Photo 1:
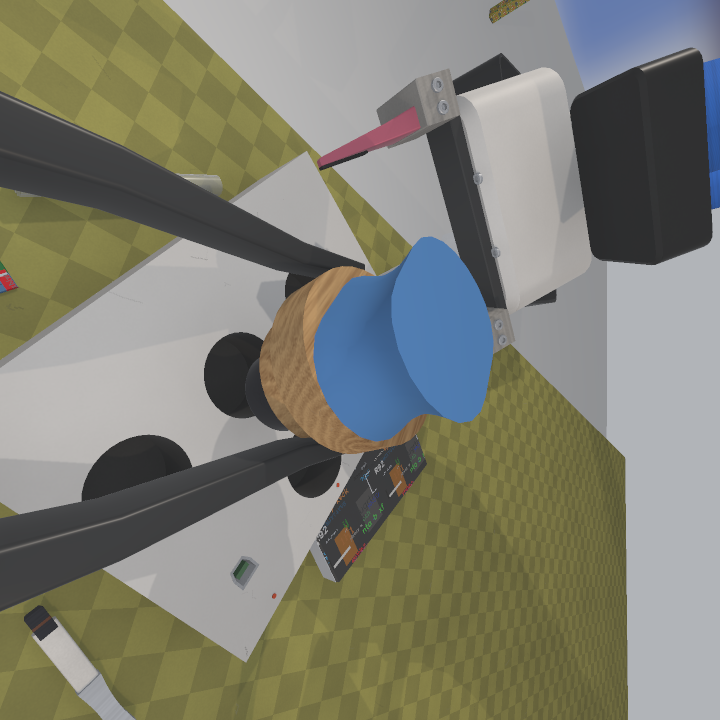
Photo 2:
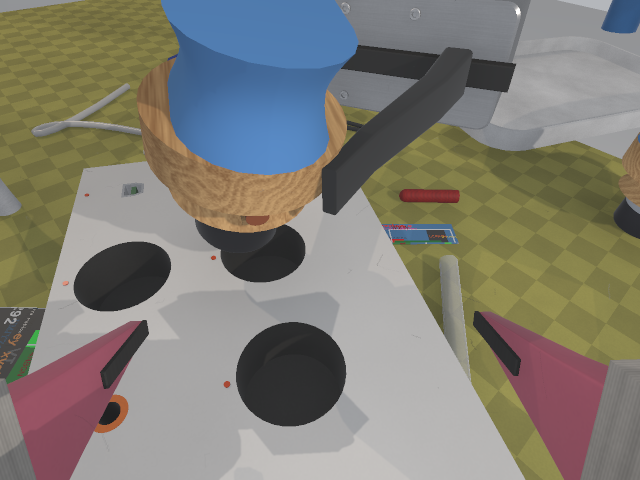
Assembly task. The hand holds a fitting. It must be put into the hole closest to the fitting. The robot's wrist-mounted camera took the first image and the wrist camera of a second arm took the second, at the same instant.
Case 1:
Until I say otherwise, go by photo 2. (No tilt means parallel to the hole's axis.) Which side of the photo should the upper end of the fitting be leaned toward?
The left.

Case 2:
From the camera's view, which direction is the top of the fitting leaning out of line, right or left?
Right

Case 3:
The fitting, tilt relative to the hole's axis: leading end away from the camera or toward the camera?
Away

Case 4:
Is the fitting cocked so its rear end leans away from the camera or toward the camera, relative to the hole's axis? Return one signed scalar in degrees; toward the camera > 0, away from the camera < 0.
8

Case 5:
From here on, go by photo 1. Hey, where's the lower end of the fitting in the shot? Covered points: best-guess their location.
(278,392)

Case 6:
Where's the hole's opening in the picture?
(244,375)

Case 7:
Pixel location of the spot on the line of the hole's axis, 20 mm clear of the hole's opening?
(274,372)

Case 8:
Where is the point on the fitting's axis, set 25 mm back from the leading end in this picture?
(320,375)

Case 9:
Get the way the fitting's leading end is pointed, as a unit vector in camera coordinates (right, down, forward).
[-0.72, 0.29, 0.63]

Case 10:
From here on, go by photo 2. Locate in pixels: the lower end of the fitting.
(237,222)

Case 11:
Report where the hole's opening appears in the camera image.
(263,249)

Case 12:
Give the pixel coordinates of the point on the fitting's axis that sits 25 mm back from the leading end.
(241,174)

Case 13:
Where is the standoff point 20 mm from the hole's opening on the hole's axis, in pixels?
(259,213)

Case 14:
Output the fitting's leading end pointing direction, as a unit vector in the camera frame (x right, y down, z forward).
[-0.23, 0.62, 0.75]

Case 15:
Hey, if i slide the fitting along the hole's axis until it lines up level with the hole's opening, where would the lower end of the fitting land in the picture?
(241,250)

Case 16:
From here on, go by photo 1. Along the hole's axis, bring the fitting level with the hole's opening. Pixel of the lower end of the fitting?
(254,393)
